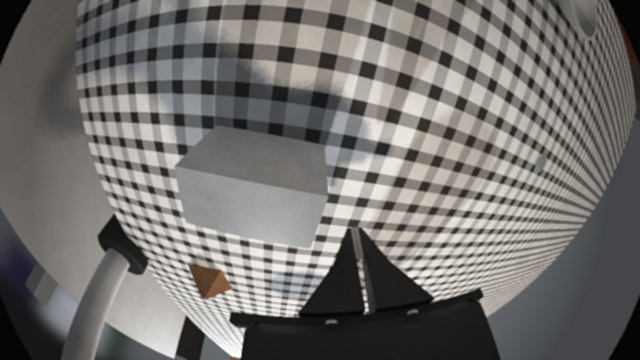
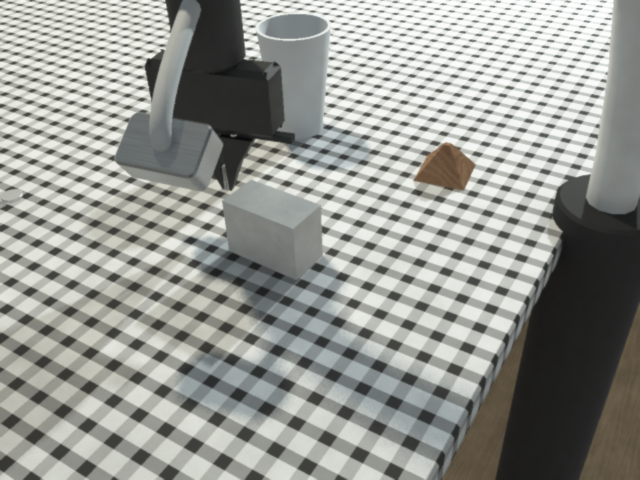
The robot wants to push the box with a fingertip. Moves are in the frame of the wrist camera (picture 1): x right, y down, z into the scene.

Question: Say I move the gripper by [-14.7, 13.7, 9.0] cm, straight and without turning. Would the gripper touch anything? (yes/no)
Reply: no

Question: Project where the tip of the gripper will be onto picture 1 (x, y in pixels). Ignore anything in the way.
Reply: [222, 310]

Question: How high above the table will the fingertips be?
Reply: 3.2 cm
